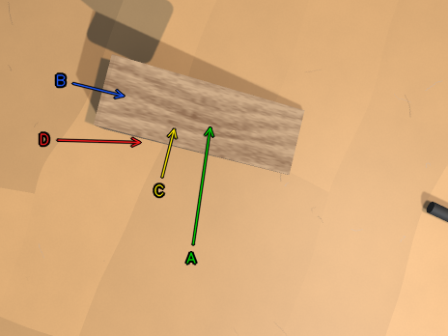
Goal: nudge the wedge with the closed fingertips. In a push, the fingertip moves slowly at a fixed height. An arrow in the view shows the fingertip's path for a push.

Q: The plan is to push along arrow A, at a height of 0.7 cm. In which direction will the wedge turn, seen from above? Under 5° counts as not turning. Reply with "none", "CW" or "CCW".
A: CCW
